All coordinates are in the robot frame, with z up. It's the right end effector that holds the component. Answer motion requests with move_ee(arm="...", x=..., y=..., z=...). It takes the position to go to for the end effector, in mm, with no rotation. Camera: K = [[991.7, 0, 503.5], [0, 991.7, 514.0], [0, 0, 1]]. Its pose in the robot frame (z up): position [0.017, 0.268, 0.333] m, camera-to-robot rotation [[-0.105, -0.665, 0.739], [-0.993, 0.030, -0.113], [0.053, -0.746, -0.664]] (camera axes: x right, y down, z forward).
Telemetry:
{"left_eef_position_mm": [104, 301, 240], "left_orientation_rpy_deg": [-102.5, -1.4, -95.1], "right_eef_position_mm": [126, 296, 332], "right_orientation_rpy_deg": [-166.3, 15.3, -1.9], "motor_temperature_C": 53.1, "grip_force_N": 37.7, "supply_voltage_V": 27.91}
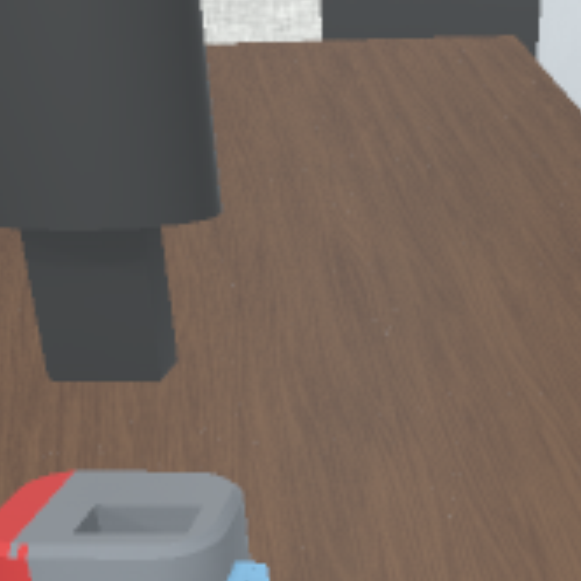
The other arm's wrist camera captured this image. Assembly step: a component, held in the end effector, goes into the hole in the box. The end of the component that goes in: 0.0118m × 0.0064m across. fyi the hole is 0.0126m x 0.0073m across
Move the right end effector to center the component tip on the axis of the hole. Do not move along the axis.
move_ee(arm="right", x=126, y=296, z=332)
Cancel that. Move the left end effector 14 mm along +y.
move_ee(arm="left", x=104, y=315, z=240)
